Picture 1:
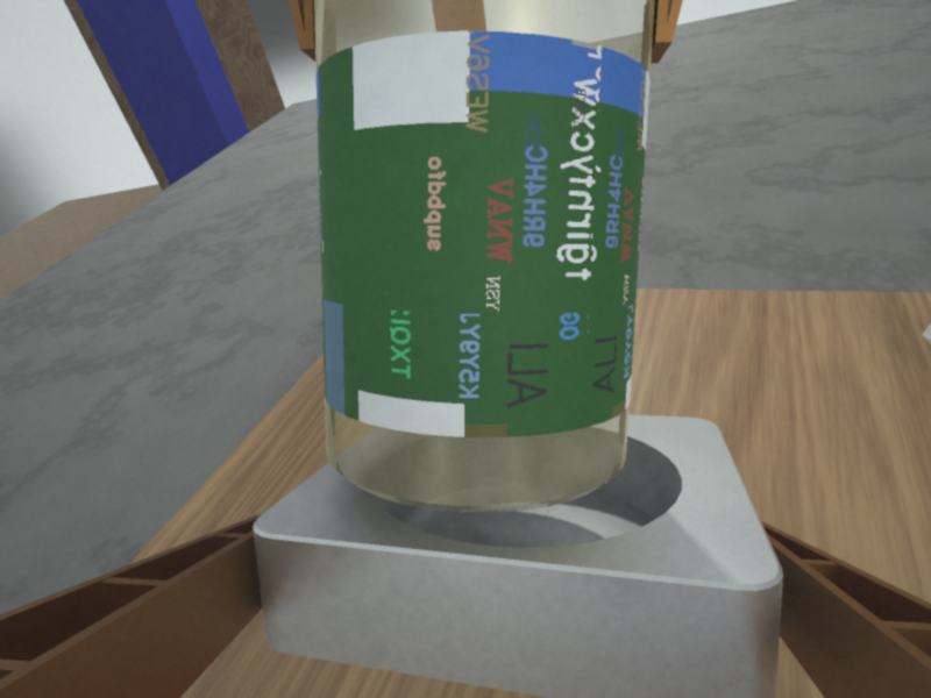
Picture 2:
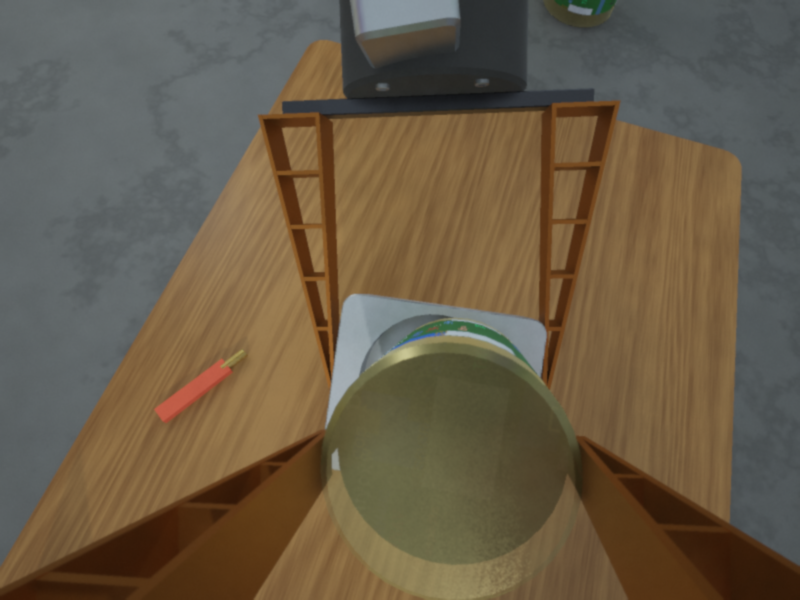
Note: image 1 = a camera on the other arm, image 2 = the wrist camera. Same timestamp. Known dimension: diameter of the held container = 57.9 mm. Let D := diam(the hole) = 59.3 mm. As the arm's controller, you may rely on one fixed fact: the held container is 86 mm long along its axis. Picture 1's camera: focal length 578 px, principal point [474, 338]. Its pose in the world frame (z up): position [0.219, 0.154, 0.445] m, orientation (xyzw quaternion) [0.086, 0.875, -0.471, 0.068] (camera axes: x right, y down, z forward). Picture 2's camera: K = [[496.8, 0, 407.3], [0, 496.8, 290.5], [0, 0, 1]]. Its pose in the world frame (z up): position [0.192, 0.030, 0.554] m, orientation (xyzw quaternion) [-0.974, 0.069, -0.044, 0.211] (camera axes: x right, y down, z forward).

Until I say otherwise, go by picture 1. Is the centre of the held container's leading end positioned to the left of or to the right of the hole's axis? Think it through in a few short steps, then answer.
Leading end at [475, 450], hole at [523, 468]
Gap along the axis ≈ 3.5 mm
Pushed straight in, it lands at [476, 467]
Its miss has a component of 47.0 px left
Scale that way ≈ 5.01 px/mm
Offset = 47.0 / 5.01 = 9.4 mm
Answer: left
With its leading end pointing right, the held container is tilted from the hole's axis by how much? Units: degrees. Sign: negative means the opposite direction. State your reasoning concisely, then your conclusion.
Leading end at [475, 450]
50 mm back along its center line: [480, 193]
If it were straight, that would be at [465, 193]
The difference has a component of 15.1 px right
At about 5.4 px/mm, that's 15.1 / 5.4 = 2.8 mm
Its back end leans asin(2.8 / 50) = 3° that way, so its leading end points left
Answer: -3
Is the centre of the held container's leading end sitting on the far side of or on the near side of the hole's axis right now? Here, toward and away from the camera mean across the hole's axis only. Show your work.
Leading end at [475, 450], hole at [523, 468]
Gap along the axis ≈ 3.5 mm
Pushed straight in, it lands at [476, 467]
Its miss has a component of 2.3 px to the far side
Scale that way ≈ 1.98 px/mm
Offset = 2.3 / 1.98 = 1.2 mm
Answer: far side
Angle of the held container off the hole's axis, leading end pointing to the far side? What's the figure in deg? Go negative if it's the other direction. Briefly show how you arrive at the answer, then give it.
If it were straight, the held container would be seen about 69° from end-on
It's seen about 70° from end-on
Its back end leans 70 - 69 = 1° to the far side, so its leading end points to the near side
Answer: -1
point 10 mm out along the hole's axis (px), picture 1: [522, 420]
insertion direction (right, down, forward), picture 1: [0.04, 0.98, 0.17]
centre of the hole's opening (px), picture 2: [431, 388]
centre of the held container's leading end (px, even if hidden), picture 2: [456, 391]
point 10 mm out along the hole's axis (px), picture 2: [431, 394]
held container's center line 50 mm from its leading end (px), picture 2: [452, 429]
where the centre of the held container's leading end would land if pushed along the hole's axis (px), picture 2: [455, 390]
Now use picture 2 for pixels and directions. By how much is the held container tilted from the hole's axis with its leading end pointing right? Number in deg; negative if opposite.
3
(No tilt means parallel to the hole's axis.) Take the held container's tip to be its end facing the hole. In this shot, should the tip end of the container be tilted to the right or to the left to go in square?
It should be tilted to the left.
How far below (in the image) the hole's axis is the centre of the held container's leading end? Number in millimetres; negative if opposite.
0.3
